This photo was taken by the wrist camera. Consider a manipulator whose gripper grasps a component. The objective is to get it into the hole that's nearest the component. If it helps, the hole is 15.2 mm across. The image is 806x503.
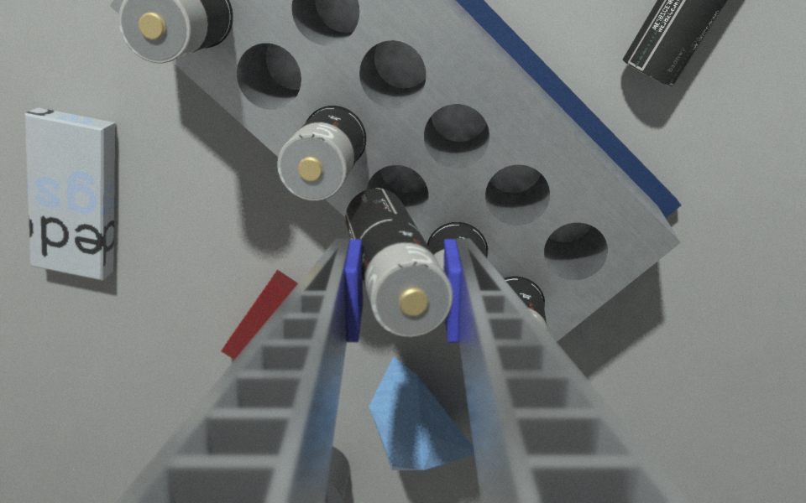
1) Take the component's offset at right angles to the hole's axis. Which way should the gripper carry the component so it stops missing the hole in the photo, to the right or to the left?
It should carry it to the right.
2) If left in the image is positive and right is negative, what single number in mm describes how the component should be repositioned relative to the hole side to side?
-3 mm
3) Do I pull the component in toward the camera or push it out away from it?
Pull it in toward the camera, 5 mm.
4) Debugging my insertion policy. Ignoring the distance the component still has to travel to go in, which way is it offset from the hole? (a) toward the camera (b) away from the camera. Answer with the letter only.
b
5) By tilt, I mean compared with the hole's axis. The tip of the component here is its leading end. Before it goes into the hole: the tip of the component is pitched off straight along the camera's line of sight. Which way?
Away from the lens
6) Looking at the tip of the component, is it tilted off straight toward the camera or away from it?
Away
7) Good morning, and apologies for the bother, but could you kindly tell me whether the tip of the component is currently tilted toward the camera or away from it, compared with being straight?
Away
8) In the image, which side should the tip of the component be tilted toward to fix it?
Right
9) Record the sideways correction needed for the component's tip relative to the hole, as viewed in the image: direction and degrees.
Right, 13°
